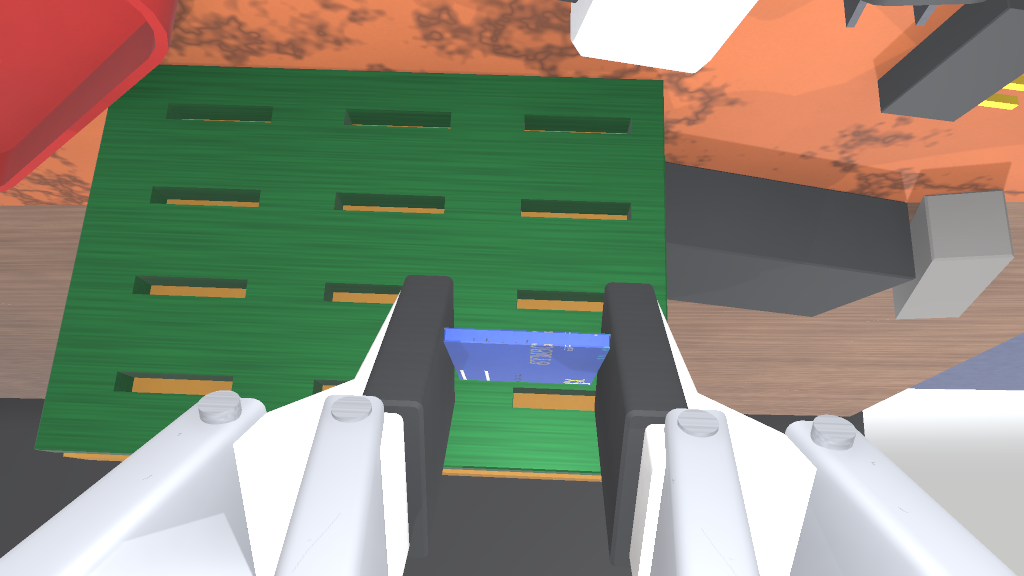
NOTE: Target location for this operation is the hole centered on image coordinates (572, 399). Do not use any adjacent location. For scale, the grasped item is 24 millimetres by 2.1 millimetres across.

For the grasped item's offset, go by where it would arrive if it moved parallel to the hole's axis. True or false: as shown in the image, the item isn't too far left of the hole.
False

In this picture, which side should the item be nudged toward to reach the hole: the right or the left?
It should be nudged toward the right.

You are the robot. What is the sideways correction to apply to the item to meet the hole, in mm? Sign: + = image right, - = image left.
+10.6 mm
